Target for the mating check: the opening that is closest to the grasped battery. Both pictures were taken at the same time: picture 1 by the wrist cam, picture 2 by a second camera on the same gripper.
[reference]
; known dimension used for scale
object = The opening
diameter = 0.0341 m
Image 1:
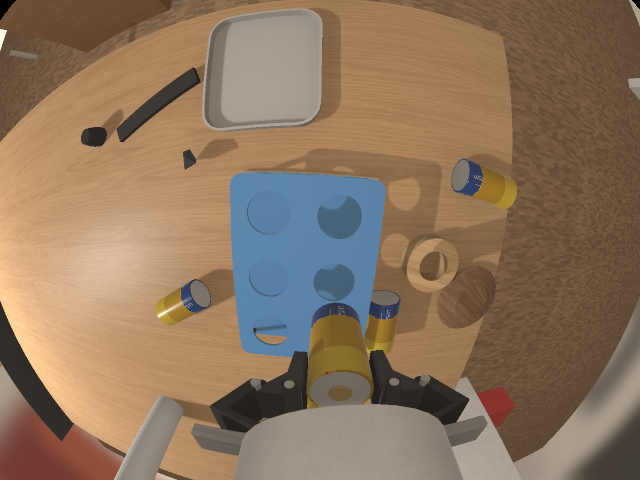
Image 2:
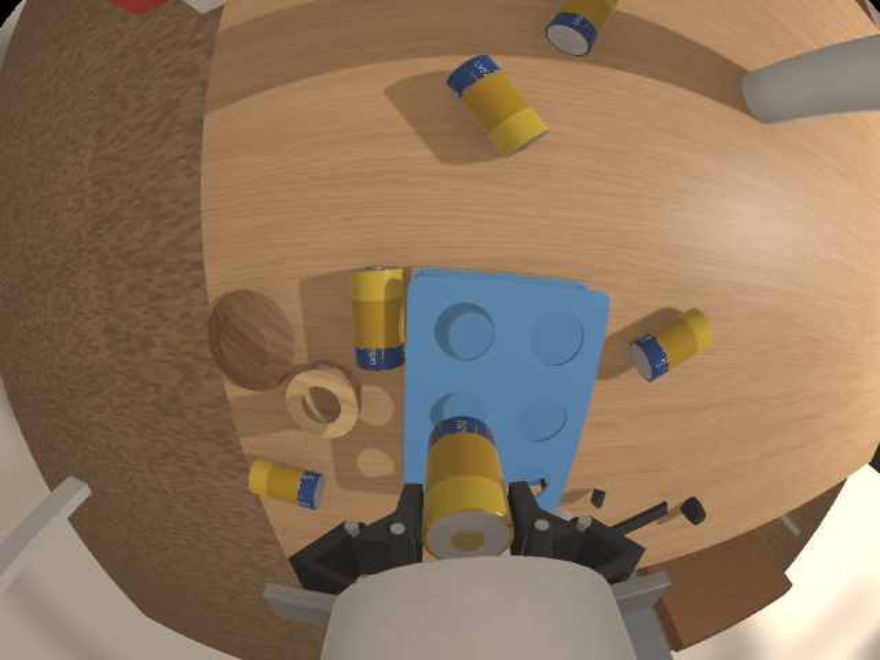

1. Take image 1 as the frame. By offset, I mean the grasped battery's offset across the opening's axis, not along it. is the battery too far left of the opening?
yes
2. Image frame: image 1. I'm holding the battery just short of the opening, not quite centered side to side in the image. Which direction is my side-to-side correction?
Rightward.
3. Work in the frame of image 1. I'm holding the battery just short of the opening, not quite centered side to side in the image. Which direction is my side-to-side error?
Leftward.
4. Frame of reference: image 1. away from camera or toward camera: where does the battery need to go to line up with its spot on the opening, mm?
toward camera, 10 mm
